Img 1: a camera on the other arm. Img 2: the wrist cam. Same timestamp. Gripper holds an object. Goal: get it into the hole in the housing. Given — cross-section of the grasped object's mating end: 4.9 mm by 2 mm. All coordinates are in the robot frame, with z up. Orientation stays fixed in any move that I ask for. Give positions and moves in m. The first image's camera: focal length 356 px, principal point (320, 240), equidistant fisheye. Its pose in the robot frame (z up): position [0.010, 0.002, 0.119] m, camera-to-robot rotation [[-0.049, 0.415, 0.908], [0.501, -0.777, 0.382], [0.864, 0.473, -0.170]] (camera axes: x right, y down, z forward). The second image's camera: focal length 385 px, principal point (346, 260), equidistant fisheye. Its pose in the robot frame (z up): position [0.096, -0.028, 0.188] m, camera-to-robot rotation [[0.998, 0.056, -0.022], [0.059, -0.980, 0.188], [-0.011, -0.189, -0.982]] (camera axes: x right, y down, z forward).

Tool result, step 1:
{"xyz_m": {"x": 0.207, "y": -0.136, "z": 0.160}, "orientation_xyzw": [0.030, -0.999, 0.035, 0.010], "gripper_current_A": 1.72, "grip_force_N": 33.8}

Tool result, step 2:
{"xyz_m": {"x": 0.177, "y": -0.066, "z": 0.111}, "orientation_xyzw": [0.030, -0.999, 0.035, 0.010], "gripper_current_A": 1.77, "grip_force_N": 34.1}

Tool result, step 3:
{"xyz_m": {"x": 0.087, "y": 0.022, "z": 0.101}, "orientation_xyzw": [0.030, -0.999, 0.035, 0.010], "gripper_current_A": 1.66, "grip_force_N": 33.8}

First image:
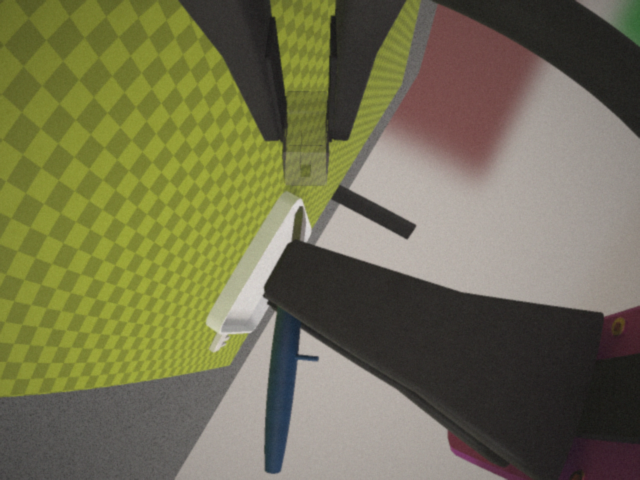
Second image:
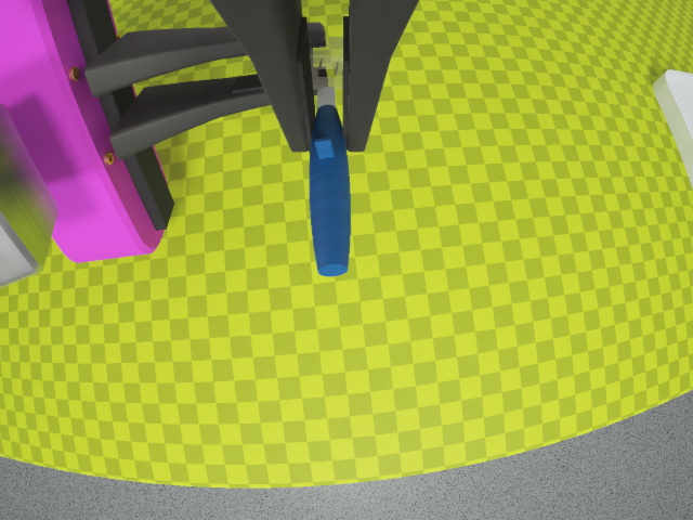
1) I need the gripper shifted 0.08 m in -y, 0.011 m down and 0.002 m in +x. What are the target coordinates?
{"x": 0.089, "y": -0.058, "z": 0.090}
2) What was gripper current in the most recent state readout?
1.66 A
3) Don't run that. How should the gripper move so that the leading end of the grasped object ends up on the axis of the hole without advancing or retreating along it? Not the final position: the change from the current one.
{"x": -0.001, "y": 0.000, "z": 0.001}
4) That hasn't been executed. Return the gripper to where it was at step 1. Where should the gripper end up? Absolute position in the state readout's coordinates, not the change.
{"x": 0.207, "y": -0.136, "z": 0.160}
